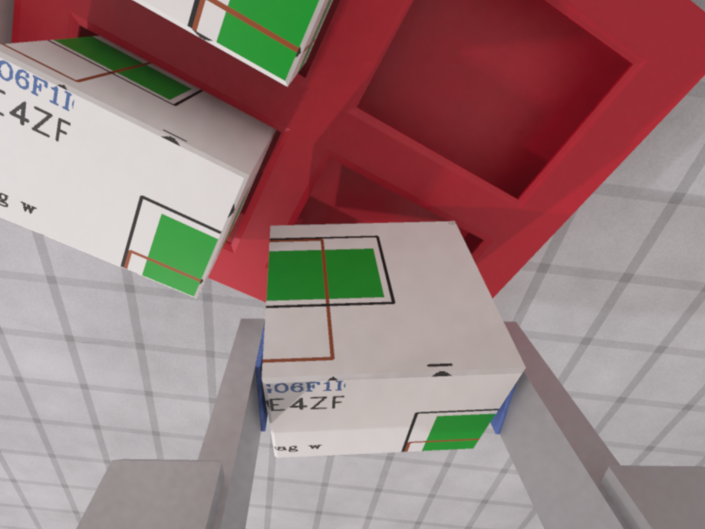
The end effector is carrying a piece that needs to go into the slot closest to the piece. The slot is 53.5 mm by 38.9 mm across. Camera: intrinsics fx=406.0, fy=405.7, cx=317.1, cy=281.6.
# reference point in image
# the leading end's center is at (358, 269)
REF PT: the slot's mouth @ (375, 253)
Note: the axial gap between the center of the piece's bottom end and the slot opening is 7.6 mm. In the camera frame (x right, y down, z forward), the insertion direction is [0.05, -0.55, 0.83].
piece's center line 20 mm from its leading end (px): (367, 320)
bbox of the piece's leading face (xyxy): [273, 221, 450, 309]
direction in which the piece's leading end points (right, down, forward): [-0.05, -0.70, 0.71]
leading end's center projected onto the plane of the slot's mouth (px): (357, 257)
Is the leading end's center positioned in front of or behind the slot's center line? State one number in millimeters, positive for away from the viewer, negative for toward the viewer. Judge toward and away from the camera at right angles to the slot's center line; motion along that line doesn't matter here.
0.4
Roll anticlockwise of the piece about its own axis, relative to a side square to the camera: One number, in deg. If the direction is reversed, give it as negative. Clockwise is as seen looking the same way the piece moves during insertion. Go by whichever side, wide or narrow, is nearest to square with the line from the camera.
-11.5
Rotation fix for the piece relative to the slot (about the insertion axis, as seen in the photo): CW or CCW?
CW
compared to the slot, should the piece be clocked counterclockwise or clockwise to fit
clockwise
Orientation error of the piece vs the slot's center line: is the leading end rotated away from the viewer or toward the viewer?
toward
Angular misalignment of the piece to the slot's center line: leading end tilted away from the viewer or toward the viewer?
toward
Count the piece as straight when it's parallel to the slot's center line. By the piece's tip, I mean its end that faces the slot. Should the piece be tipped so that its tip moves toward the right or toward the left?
Its tip should move toward the right.
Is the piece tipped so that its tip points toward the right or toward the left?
Its tip points toward the left.
